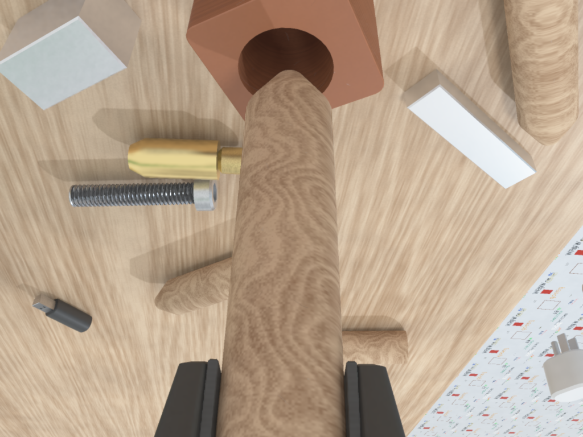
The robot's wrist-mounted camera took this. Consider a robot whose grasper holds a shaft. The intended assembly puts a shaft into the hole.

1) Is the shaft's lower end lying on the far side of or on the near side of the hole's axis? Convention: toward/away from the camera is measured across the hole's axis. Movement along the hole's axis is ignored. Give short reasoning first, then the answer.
Leading end at [289, 82], hole at [285, 69]
Gap along the axis ≈ 4.2 mm
Pushed straight in, it lands at [289, 73]
Its miss has a component of 4.0 px to the far side
Scale that way ≈ 2.75 px/mm
Offset = 4.0 / 2.75 = 1.5 mm
Answer: Far side
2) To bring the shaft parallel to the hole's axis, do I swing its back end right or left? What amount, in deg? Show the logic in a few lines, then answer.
Leading end at [289, 82]
50 mm back along its center line: [286, 215]
If it were straight, that would be at [285, 215]
The difference has a component of 0.7 px right
At about 4.15 px/mm, that's 0.7 / 4.15 = 0.2 mm
Its back end leans asin(0.2 / 50) = 0° that way
Answer: 0°
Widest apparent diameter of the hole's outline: 96 px
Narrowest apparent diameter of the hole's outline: 78 px
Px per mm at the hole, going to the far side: 2.8
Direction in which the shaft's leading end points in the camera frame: [0.01, -0.79, 0.62]
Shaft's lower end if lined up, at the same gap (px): [285, 78]
